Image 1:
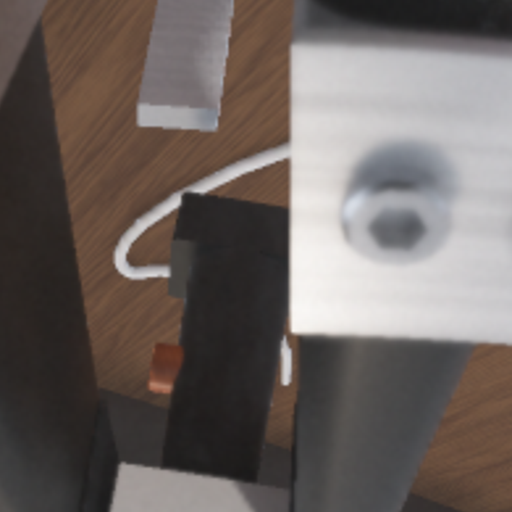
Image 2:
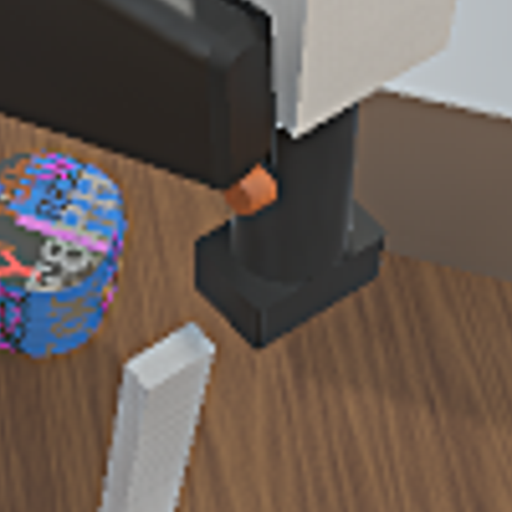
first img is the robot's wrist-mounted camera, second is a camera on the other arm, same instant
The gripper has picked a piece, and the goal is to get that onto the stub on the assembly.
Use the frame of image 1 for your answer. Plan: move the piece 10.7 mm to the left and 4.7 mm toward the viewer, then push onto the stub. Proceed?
Not yet. Tilt the piece's rear end 3° to the right and 5° away from the viewer, pivoting on its leading end. Turn it 3° anticlockwise, as seen from its rear end. Then make that move, and push it straight on.
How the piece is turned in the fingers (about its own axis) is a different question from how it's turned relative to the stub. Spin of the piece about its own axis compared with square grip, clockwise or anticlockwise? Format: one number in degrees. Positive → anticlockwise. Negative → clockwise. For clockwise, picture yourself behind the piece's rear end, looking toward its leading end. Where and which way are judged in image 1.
-9
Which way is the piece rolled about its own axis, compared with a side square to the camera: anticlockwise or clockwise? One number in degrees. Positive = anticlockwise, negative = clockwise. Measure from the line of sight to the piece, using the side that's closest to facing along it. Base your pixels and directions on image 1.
0
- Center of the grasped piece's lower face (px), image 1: (248, 230)
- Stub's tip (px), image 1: (177, 117)
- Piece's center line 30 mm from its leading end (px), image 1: (215, 433)
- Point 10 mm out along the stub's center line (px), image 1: (168, 176)
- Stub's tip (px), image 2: (170, 355)
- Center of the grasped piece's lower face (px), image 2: (285, 280)
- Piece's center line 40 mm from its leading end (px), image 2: (310, 34)
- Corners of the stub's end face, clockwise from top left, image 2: (125, 364), (192, 321), (215, 347), (148, 390)
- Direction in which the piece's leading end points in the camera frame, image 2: [0.12, 0.59, 0.80]
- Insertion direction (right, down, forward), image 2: [0.03, 0.55, 0.83]
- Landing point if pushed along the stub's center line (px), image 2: (267, 342)
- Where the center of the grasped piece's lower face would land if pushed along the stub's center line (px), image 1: (256, 149)
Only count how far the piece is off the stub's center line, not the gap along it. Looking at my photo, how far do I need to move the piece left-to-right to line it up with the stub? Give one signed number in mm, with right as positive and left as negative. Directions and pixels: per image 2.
-10.5 mm
